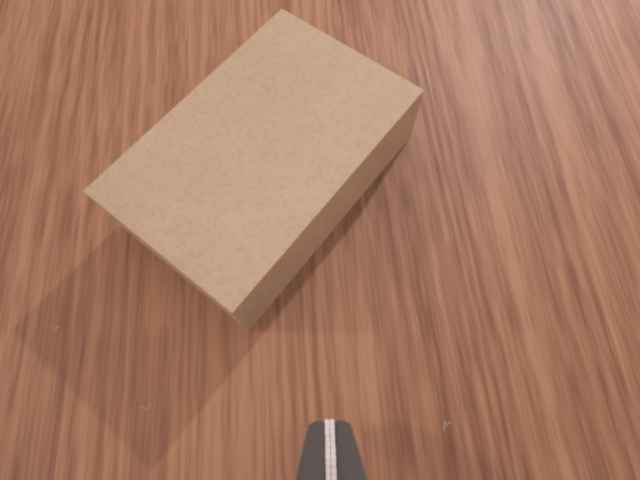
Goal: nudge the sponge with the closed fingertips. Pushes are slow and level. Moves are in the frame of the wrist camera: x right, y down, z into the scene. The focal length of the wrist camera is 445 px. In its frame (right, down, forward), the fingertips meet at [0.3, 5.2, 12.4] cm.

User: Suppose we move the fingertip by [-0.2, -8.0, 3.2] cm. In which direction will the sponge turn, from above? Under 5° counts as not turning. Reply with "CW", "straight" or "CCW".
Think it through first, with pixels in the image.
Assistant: The push goes from [329, 428] to [323, 160].
In the image, it goes mostly up.
The center of mass is at [266, 160]. Projected to the push's height, it's at [267, 164].
The push's line passes right of the center of mass.
Pushing up, right of the center of mass, turns it counterclockwise.
Answer: CCW

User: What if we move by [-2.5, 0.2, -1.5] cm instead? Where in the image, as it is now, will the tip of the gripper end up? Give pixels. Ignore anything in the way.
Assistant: [229, 461]

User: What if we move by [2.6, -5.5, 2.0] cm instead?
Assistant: [408, 232]
